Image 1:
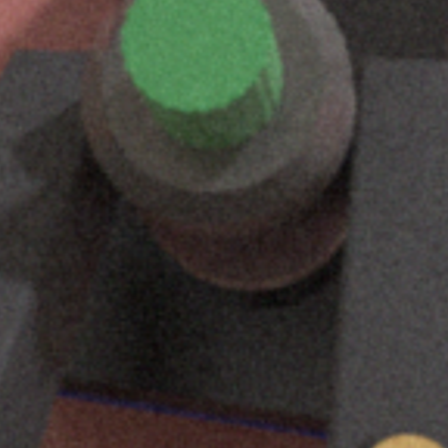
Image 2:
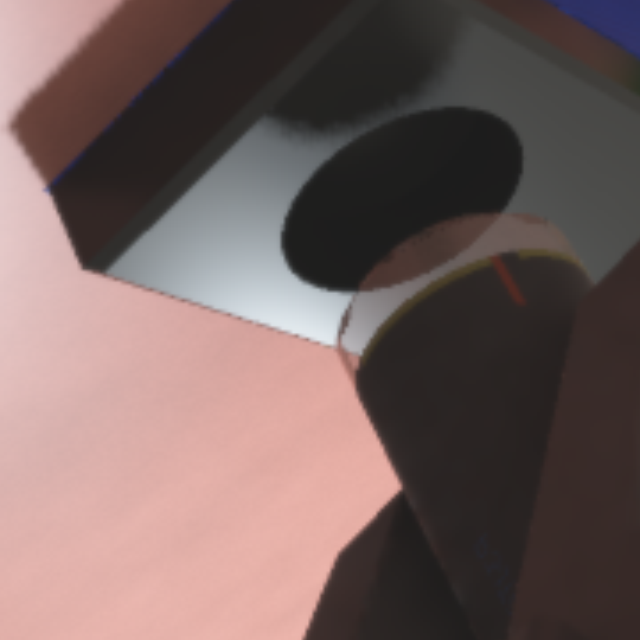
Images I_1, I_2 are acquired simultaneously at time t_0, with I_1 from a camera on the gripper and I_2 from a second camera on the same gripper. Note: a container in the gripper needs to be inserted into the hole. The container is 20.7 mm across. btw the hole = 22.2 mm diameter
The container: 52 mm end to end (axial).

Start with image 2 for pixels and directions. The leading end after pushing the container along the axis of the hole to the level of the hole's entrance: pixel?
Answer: [401, 204]
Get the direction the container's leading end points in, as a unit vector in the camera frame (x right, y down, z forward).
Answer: [-0.47, -0.68, 0.57]
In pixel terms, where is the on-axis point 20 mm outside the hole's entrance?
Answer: [506, 382]
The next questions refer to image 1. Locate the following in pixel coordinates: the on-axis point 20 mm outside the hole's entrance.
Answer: [241, 156]
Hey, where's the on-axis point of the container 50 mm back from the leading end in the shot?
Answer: [199, 45]
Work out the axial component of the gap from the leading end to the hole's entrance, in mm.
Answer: 9.2 mm
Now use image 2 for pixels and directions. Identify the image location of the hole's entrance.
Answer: [405, 202]
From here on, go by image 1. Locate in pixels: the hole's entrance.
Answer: [259, 197]
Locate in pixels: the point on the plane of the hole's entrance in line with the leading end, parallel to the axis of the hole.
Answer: [262, 199]
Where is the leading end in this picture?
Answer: [254, 182]
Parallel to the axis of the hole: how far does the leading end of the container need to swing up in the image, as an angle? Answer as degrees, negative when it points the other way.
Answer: -0.2
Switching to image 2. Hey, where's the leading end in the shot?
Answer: [445, 284]
